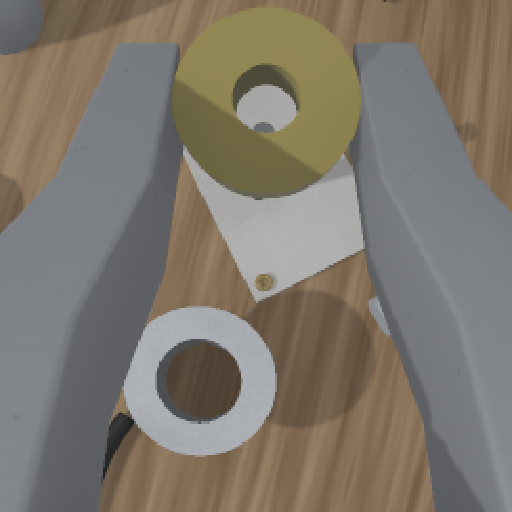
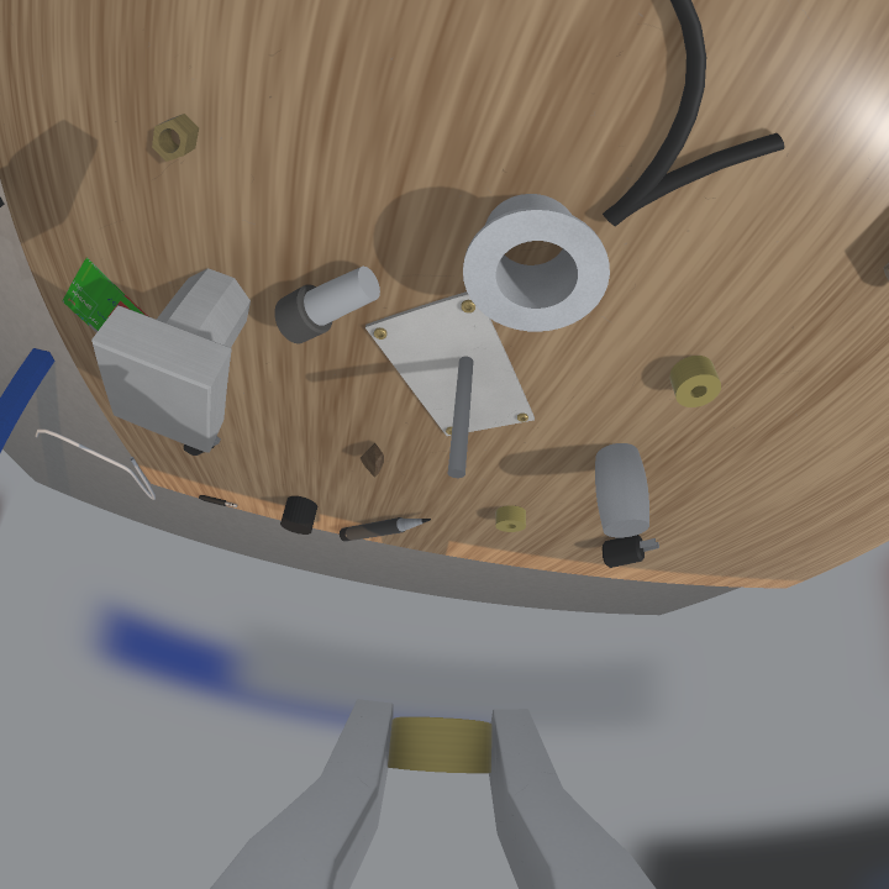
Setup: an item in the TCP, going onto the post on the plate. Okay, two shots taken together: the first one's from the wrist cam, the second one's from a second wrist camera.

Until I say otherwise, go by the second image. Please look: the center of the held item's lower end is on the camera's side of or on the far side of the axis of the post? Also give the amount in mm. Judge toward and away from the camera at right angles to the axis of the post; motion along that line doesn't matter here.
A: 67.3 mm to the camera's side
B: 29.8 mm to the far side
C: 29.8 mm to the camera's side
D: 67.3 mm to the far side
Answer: C
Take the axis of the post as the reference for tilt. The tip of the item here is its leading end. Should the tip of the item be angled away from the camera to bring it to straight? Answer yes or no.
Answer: no
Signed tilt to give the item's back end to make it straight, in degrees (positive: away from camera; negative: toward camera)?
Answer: +11°
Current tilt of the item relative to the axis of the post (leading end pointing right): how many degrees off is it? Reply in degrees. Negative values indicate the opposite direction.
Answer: -2
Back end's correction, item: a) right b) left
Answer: b
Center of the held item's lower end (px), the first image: (266, 115)
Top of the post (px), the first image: (263, 133)
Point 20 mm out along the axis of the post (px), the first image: (265, 107)
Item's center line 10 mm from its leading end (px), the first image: (266, 102)
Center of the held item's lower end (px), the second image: (442, 723)
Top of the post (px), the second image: (456, 473)
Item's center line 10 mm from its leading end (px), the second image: (439, 759)
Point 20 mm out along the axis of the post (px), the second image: (452, 520)
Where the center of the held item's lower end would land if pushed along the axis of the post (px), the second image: (467, 431)
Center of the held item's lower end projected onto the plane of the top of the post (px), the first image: (256, 235)
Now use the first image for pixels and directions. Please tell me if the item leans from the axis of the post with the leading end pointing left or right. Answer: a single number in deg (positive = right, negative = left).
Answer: 1
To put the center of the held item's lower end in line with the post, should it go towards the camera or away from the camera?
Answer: Away
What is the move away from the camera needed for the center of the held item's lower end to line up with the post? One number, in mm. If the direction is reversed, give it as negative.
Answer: 30.0
